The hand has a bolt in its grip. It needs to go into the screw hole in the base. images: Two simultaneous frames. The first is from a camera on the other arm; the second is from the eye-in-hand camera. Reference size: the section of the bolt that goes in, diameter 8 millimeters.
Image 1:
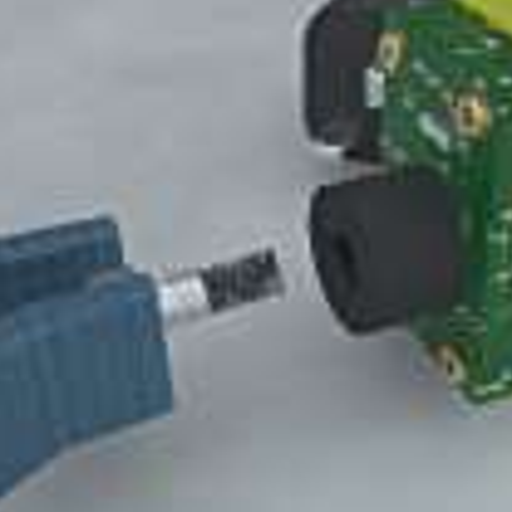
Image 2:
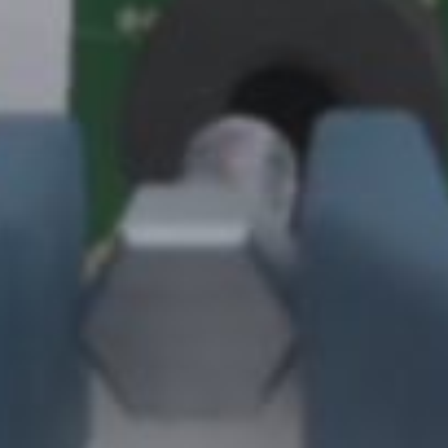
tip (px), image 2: (240, 170)
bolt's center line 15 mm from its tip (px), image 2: (216, 245)
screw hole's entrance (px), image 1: (339, 261)
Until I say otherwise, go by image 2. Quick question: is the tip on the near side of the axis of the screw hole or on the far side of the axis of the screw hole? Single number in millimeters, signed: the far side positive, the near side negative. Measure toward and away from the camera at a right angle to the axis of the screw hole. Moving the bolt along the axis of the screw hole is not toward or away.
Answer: +1.0
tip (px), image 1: (276, 271)
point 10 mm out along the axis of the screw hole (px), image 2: (273, 167)
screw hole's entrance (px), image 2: (282, 130)
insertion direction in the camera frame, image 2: [0.00, -0.28, 0.96]
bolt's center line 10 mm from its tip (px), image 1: (216, 288)
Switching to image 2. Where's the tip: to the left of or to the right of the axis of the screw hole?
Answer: left
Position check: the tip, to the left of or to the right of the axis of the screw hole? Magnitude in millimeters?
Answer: 2.2 mm left
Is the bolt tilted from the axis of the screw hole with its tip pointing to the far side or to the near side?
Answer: near side
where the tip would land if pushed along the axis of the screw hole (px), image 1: (333, 256)
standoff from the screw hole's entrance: 9.8 mm
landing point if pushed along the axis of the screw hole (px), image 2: (251, 134)
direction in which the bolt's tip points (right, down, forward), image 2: [0.03, -0.33, 0.94]
